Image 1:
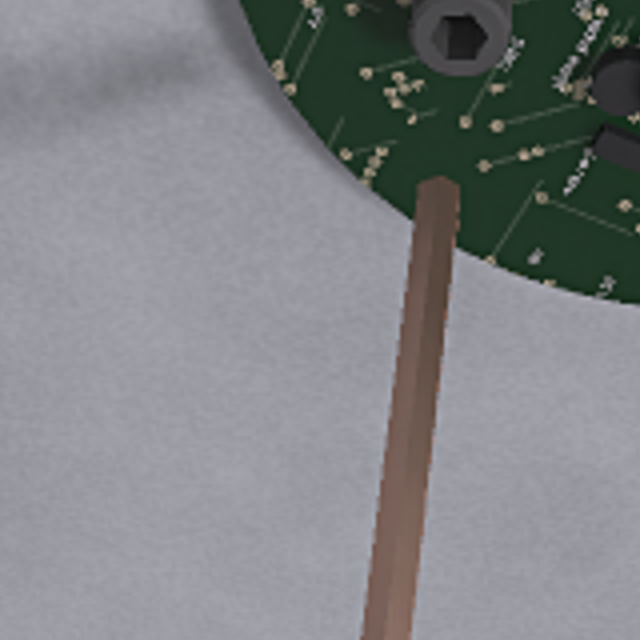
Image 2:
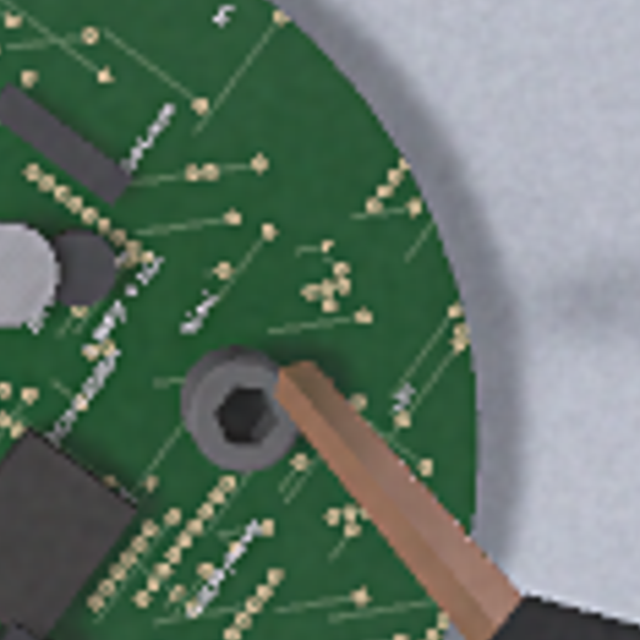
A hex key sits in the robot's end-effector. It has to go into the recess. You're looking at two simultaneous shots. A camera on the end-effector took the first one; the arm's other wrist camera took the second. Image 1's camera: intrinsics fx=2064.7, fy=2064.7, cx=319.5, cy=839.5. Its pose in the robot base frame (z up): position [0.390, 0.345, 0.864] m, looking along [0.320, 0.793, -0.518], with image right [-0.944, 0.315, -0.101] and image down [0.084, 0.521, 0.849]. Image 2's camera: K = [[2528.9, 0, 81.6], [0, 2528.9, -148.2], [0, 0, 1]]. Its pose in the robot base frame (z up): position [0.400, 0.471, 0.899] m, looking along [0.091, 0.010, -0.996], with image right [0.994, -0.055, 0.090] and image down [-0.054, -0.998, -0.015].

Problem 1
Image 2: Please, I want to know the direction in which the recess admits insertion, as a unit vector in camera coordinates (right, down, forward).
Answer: [-0.09, 0.01, 1.00]
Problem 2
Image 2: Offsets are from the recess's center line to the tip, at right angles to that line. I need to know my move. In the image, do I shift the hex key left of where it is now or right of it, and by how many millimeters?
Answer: Left of it, 2 mm
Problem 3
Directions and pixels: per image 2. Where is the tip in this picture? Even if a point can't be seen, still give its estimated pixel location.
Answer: x=300, y=387
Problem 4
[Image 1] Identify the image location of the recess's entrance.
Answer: x=459, y=37
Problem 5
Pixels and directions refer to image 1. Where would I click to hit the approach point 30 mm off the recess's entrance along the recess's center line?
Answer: x=428, y=339
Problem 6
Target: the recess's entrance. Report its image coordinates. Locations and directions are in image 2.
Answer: x=246, y=416
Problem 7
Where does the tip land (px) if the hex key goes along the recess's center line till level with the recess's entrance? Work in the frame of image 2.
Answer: x=269, y=352
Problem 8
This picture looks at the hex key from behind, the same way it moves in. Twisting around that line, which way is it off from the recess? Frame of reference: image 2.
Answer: Counterclockwise.
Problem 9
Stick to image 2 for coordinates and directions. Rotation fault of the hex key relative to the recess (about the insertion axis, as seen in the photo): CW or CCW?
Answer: CCW
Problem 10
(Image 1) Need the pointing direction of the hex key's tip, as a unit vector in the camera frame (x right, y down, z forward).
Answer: [0.11, -0.84, 0.53]
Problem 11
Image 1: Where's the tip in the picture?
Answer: x=439, y=192
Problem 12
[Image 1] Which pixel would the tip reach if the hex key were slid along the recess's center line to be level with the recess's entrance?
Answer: x=450, y=87
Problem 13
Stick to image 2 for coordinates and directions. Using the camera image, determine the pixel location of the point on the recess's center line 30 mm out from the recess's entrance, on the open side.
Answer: x=335, y=534
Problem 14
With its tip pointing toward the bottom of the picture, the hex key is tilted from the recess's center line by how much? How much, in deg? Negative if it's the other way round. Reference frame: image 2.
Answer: -1.1
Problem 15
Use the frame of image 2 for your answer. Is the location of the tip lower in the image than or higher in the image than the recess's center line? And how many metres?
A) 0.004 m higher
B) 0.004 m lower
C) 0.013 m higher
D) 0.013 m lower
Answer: A
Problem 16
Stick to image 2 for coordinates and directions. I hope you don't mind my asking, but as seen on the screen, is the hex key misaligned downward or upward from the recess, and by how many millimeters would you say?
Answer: Upward, 4 mm
